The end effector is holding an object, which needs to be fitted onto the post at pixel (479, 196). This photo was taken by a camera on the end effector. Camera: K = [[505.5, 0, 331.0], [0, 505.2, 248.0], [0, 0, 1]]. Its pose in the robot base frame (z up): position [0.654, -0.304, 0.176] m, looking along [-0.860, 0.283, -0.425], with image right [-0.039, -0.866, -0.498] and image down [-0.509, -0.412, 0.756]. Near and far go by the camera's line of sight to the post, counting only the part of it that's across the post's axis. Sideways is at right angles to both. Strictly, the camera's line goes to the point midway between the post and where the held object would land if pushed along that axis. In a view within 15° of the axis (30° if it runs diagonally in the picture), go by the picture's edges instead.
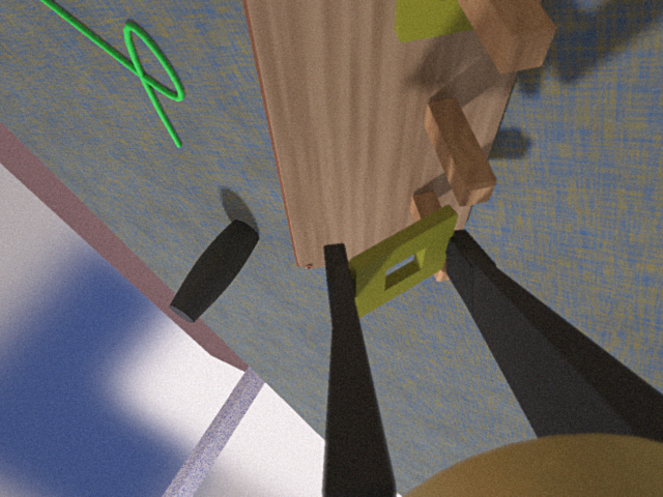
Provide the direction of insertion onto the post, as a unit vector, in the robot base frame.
[0.00, 0.68, -0.74]
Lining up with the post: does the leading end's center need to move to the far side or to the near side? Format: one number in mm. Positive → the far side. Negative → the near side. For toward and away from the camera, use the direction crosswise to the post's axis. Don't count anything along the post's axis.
-9.8
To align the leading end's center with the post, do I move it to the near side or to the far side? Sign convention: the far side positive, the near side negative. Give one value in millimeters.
-9.8
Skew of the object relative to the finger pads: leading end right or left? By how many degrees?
25° left
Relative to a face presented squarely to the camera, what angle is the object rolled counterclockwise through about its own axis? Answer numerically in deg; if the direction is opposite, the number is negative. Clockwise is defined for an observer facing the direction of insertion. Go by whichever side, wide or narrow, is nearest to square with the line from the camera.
-20
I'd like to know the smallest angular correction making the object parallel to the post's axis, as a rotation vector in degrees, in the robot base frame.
[-19, 0, 0]
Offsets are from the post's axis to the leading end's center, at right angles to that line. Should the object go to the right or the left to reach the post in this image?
The right
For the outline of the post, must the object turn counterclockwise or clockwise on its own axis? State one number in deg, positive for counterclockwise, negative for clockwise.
-1
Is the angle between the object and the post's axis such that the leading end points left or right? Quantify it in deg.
17° left
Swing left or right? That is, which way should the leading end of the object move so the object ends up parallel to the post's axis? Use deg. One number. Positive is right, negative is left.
+17
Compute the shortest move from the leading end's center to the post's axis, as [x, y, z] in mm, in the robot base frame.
[21.0, -23.1, -21.1]
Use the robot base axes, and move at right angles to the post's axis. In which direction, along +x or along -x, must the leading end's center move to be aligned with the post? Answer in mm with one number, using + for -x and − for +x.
-21.0
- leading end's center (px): [396, 259]
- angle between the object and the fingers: 44°
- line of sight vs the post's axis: 60°
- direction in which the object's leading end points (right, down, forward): [-0.52, -0.73, 0.45]
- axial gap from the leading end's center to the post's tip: 7.1 mm
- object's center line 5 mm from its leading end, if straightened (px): [400, 271]
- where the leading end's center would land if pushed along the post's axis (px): [391, 244]
